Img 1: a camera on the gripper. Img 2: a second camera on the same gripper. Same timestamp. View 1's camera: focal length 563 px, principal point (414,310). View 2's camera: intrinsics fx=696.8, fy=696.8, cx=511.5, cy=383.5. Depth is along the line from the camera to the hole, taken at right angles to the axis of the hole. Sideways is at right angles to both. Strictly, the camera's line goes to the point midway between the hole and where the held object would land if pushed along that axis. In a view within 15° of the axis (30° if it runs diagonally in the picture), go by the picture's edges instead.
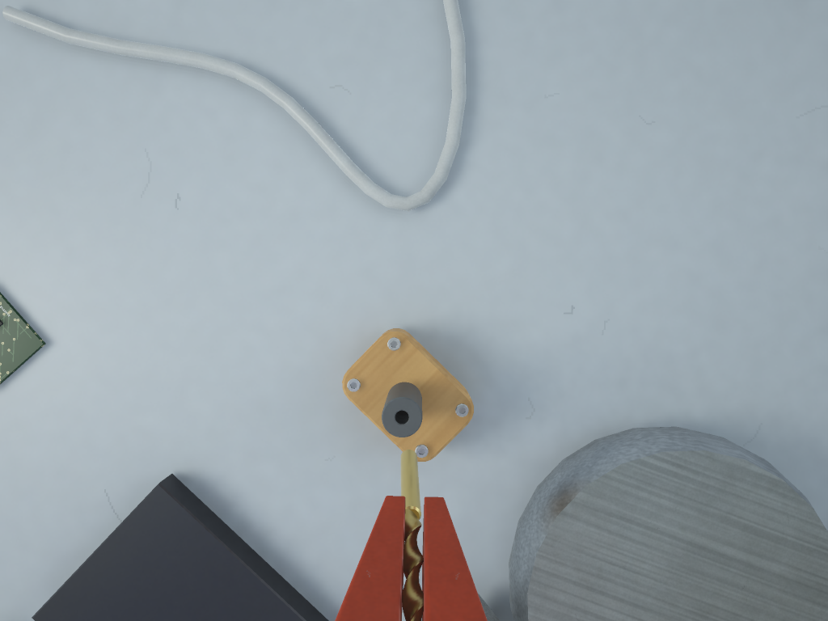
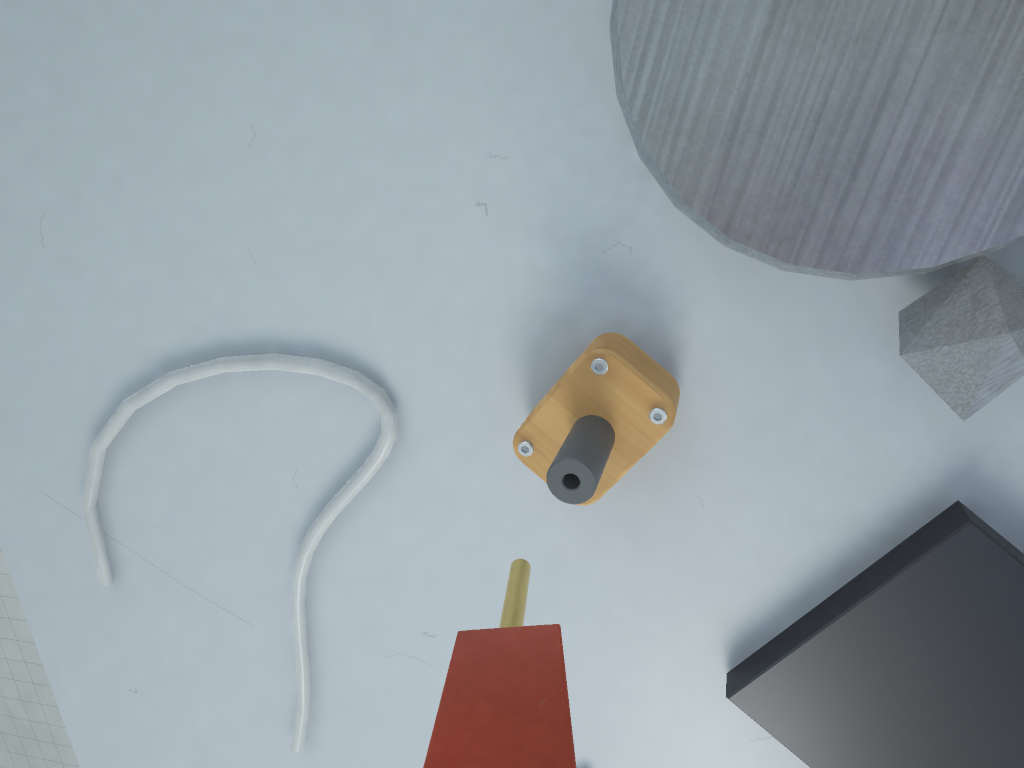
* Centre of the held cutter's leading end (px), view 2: (520,566)
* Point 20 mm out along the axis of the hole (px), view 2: (552,521)
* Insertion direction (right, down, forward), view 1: [0.01, -0.03, 1.00]
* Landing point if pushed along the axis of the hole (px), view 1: (411,416)
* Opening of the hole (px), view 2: (570,482)
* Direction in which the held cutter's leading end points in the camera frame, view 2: [0.09, -0.27, 0.96]
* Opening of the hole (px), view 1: (401,417)
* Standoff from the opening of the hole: 43.5 mm
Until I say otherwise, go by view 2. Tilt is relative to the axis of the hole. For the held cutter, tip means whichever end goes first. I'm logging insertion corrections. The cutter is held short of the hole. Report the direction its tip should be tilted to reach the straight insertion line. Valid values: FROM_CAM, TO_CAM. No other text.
TO_CAM
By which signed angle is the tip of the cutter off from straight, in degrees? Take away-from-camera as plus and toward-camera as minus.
+8°
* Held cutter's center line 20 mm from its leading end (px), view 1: (410,503)
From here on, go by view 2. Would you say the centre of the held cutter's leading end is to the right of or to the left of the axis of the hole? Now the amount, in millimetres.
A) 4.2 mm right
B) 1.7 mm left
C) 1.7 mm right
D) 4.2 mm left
B
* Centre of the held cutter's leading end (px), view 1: (408,456)
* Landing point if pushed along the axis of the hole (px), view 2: (568,471)
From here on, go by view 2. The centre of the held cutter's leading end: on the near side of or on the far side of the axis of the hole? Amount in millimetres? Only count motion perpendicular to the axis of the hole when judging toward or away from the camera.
Near side, 2.5 mm
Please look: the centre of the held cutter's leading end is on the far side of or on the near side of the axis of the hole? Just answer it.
Near side
